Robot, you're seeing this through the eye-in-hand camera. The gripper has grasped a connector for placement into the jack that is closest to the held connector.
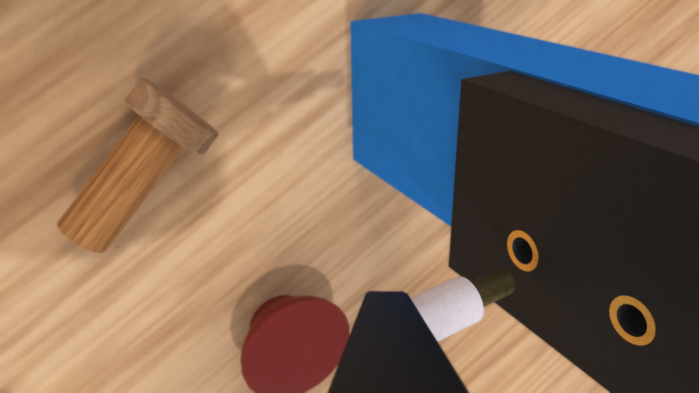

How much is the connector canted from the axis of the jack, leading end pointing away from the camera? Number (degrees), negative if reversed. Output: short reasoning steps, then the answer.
Leading end at (508, 279)
20 mm back along its center line: (429, 316)
If it were straight, that would be at (427, 310)
The difference has a component of 0.3 px toward the camera
At about 2.57 px/mm, that's 0.3 / 2.57 = 0.1 mm
Its back end leans asin(0.1 / 20) = 0° that way
So: 0
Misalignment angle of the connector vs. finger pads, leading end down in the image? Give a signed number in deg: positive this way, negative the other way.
-3
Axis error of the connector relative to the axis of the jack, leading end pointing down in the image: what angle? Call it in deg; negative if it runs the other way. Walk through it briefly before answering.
Leading end at (508, 279)
20 mm back along its center line: (429, 316)
If it were straight, that would be at (427, 310)
The difference has a component of 5.9 px down in the image
At about 5.47 px/mm, that's 5.9 / 5.47 = 1.1 mm
Its back end leans asin(1.1 / 20) = 3° that way, so its leading end points up in the image
So: -3
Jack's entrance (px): (522, 250)
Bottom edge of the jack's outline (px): (528, 263)
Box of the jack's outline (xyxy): [512, 237, 532, 264]
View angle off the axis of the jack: 51°
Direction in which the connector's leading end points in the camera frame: [0.85, -0.28, 0.44]
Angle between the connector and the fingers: 58°
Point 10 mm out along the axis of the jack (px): (484, 264)
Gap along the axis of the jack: 5.1 mm
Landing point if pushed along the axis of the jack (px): (526, 272)
